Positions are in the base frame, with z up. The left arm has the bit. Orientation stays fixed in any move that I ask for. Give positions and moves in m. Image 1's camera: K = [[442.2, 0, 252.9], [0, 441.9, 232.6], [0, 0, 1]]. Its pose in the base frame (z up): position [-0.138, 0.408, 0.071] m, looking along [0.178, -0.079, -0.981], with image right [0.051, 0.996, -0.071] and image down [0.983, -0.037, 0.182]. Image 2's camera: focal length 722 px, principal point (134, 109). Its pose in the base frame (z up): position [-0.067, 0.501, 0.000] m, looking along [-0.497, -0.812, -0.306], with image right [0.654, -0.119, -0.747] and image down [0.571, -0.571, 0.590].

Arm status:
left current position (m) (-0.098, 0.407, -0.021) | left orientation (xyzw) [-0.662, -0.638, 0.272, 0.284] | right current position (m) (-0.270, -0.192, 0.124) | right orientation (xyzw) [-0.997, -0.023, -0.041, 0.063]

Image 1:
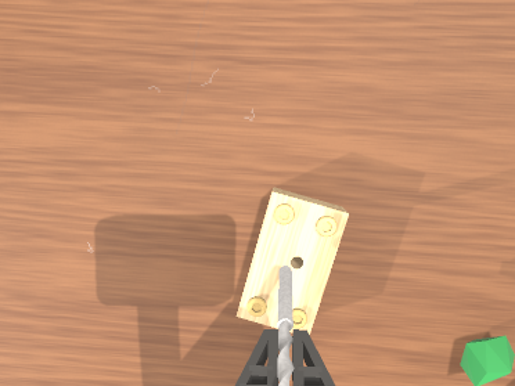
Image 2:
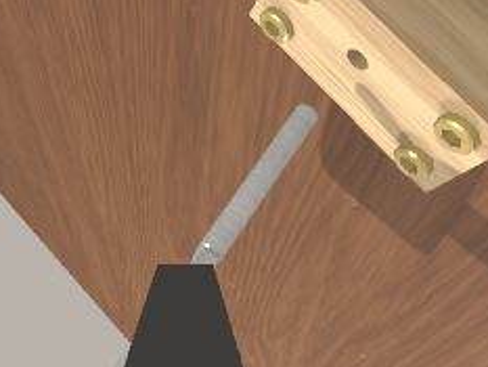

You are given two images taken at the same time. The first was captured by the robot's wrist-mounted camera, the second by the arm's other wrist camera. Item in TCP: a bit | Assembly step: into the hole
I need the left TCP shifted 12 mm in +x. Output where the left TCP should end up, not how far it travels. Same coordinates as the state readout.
(-0.086, 0.407, -0.021)
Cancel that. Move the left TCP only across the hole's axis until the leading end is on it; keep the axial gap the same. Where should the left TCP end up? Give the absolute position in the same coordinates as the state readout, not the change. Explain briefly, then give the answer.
Now at (-0.098, 0.407, -0.021)
Move by (0.000, 0.004, 0.000)
x: -0.098 + 0.000 = -0.098
y: 0.407 + 0.004 = 0.411
z: -0.021 + 0.000 = -0.021
Answer: (-0.098, 0.411, -0.021)
